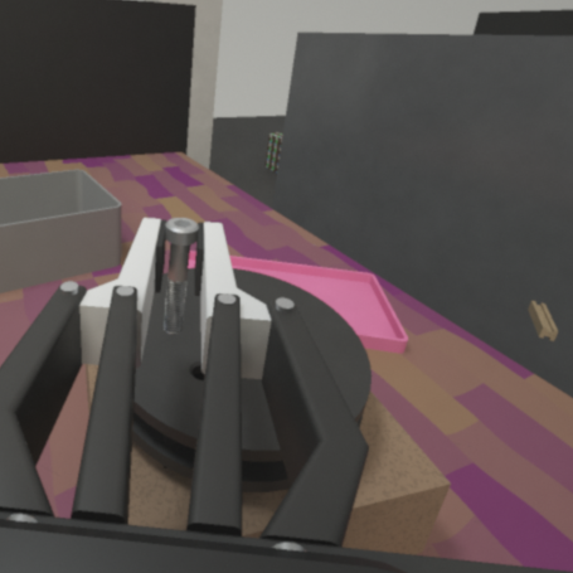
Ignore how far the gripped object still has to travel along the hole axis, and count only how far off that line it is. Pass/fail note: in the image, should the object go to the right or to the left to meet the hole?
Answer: To the right
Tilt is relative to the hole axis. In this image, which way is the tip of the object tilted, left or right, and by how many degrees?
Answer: Left, 2 degrees
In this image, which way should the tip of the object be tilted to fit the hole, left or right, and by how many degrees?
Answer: Right, 2 degrees
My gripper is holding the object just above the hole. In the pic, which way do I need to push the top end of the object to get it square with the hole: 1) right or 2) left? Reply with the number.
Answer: 2
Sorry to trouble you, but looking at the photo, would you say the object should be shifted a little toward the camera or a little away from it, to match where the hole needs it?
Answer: away
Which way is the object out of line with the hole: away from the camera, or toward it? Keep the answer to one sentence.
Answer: It is out of line toward the camera.
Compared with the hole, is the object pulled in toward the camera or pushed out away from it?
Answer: Pulled in
